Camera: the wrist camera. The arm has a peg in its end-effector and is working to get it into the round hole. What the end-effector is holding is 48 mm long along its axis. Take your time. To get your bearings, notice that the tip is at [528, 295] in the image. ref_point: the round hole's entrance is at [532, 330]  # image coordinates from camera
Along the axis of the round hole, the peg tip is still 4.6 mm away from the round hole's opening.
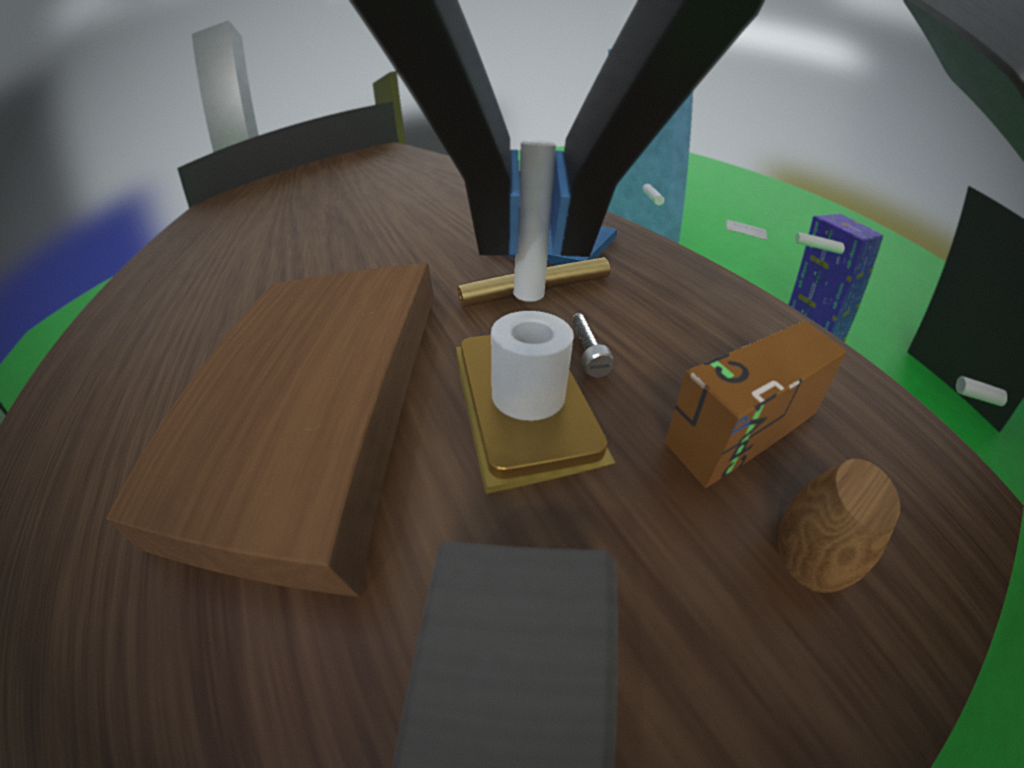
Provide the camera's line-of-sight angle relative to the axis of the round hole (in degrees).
58°
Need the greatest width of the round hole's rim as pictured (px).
42 px
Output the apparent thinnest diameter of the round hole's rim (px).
23 px
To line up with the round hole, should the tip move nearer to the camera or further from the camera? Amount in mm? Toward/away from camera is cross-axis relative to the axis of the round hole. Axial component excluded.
nearer, 13.2 mm
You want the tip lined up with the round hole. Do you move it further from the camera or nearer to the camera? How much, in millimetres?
nearer, 13.2 mm
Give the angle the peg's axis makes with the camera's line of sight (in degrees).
63°
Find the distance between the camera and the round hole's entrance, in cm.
11.8 cm
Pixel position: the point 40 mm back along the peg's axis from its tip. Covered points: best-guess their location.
[536, 168]
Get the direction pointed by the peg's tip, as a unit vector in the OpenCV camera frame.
[-0.04, 0.77, 0.64]
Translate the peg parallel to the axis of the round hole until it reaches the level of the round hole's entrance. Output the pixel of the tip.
[528, 308]
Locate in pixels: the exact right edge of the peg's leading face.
[541, 296]
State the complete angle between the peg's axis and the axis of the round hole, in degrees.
1°
